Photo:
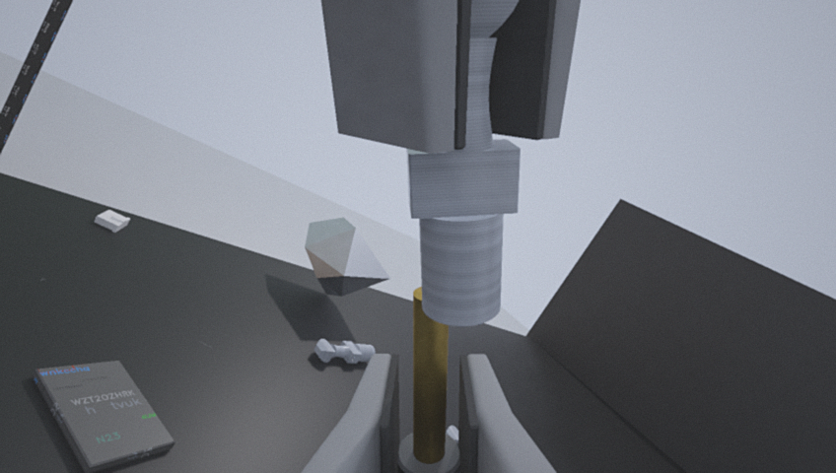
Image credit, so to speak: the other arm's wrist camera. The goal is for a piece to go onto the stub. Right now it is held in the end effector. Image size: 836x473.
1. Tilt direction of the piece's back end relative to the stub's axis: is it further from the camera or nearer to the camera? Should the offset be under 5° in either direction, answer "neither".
neither
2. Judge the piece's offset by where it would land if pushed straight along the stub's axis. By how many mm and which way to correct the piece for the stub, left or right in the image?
5.5 mm left
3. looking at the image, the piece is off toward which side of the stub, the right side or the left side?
the right side
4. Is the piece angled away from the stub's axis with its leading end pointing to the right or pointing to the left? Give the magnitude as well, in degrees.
right, 2°
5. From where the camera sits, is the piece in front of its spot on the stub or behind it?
in front
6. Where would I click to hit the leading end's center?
x=461, y=306
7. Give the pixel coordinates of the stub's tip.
x=431, y=293
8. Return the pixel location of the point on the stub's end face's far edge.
x=431, y=285
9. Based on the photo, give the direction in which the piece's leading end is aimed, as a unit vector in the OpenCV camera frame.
[0.03, 0.93, 0.36]
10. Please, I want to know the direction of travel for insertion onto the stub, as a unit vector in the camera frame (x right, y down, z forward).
[-0.01, 0.94, 0.33]
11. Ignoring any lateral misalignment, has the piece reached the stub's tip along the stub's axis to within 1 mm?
yes
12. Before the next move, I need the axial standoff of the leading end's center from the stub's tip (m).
0.0005 m
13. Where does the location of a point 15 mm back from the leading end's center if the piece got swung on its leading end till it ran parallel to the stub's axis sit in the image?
x=464, y=225
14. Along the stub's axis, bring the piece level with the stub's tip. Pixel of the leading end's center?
x=461, y=308
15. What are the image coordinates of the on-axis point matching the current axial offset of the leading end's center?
x=431, y=290
